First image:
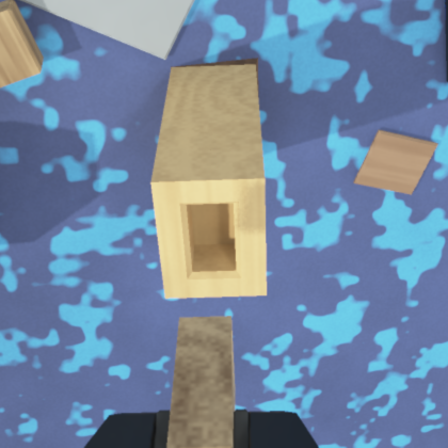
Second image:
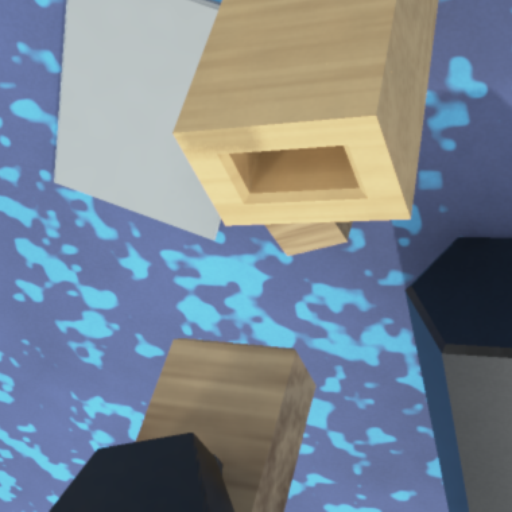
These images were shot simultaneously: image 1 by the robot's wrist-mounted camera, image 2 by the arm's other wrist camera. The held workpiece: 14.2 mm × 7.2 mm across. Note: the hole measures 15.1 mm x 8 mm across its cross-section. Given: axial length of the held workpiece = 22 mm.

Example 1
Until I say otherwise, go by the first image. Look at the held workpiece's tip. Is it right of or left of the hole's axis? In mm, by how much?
0.0 mm

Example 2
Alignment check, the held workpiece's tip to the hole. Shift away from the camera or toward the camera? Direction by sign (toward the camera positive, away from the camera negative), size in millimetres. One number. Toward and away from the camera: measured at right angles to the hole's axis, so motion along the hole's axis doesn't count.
-0.3

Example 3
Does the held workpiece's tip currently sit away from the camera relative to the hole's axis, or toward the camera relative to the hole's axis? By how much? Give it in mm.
toward, 0.3 mm

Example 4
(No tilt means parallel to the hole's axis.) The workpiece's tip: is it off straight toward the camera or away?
Away, by 4°.

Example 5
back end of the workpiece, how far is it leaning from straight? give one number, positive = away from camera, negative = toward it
-4°

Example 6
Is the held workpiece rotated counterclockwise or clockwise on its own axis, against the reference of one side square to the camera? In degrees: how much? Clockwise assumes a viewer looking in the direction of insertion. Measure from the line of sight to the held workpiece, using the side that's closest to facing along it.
counterclockwise, 5°
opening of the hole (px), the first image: (212, 242)
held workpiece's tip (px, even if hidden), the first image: (208, 352)
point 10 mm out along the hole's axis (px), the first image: (210, 280)
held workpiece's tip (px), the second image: (245, 357)
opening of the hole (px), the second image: (292, 176)
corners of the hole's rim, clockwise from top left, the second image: (226, 159), (342, 151), (358, 194), (248, 199)
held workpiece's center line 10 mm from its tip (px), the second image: (217, 446)
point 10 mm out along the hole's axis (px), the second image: (276, 240)
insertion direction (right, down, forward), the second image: [0.23, -0.75, 0.62]
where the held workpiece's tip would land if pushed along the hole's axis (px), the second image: (290, 176)
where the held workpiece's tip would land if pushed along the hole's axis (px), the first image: (212, 240)
